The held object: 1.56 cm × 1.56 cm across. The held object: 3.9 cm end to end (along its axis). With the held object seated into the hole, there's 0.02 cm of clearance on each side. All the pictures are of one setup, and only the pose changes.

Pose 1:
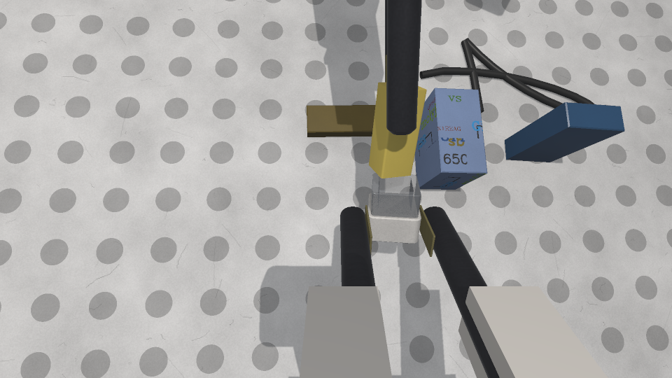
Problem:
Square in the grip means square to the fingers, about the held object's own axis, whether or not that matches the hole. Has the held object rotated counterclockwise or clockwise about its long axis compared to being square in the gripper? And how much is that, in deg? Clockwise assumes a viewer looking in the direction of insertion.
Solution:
counterclockwise, 25°
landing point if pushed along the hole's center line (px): (388, 182)

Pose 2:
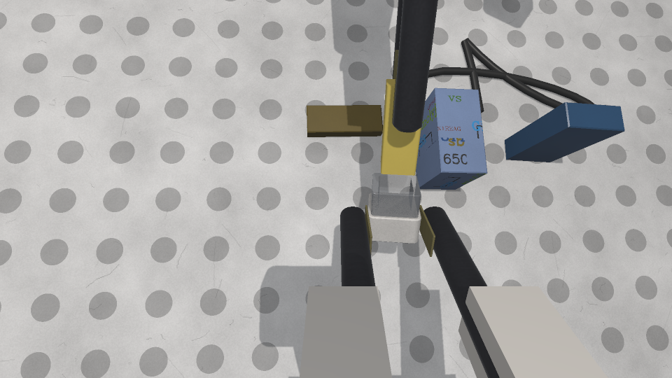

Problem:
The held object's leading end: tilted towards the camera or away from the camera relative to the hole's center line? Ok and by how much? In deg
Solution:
0°

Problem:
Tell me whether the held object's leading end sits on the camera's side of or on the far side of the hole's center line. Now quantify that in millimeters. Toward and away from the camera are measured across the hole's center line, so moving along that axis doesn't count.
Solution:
0.0 mm

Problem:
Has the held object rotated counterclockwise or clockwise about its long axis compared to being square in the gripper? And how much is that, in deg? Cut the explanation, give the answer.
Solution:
0°
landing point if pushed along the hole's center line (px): (395, 183)

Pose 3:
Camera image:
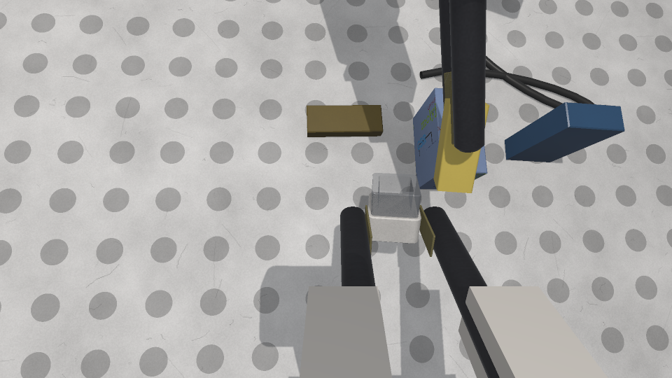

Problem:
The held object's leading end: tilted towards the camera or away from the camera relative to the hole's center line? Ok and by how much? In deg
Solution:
towards, 4°

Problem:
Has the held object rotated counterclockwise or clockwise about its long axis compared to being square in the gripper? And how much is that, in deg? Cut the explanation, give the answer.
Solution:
0°
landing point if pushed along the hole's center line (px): (451, 186)

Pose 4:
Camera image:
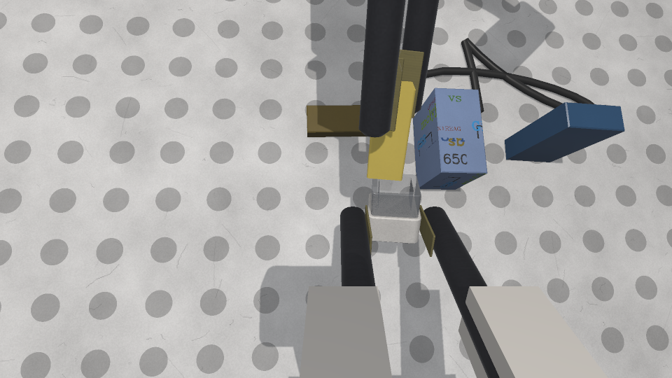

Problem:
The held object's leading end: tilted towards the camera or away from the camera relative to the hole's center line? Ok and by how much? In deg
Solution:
away, 1°

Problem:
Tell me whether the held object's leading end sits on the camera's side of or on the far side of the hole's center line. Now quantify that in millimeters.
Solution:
camera's side, 6.4 mm

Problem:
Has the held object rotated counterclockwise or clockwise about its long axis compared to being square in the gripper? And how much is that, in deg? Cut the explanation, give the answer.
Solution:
counterclockwise, 26°
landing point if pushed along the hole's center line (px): (382, 188)

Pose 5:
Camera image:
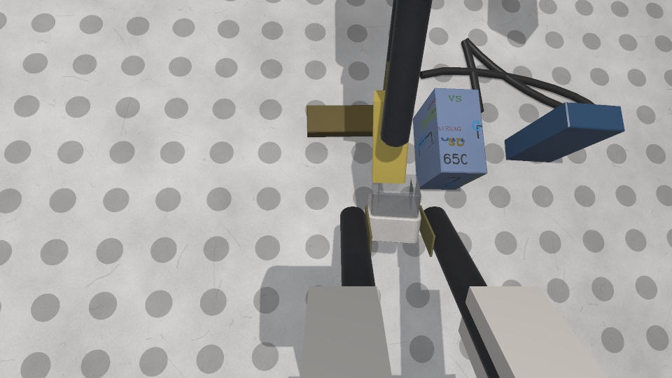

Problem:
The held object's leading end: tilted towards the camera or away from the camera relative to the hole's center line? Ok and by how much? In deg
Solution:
away, 5°

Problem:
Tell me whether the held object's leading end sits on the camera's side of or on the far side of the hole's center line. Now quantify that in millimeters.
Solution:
far side, 2.2 mm

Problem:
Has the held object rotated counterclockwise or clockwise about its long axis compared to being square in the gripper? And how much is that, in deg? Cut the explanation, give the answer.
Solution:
clockwise, 1°
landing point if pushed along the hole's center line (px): (387, 180)

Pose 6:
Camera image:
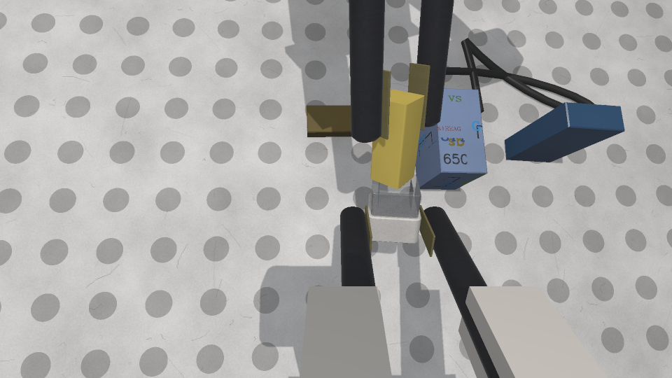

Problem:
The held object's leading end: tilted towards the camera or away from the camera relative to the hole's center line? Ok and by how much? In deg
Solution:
away, 4°

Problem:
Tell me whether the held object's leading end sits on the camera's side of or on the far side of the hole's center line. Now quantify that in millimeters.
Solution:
camera's side, 0.9 mm

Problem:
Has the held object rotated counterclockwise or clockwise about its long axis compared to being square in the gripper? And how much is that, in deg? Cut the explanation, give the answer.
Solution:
counterclockwise, 19°
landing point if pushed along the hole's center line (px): (391, 183)

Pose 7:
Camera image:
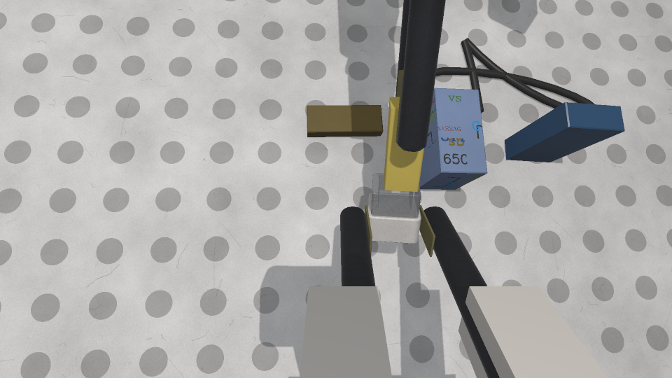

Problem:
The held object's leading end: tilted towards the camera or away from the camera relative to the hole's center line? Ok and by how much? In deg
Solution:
away, 4°

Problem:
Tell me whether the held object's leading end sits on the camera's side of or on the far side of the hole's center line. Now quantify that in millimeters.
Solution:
camera's side, 0.5 mm

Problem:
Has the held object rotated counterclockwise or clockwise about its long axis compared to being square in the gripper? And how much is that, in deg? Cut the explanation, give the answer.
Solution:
0°
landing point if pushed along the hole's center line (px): (400, 184)

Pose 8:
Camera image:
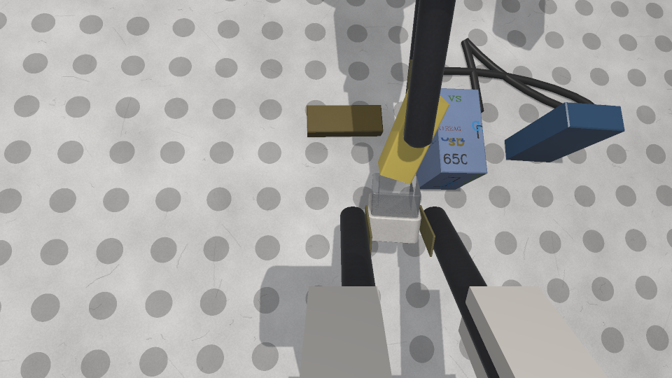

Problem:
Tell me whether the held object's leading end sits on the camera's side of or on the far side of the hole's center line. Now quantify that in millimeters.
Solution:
far side, 1.7 mm

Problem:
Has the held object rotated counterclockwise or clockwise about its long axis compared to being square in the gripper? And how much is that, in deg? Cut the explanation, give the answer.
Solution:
counterclockwise, 6°
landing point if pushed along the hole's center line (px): (393, 181)
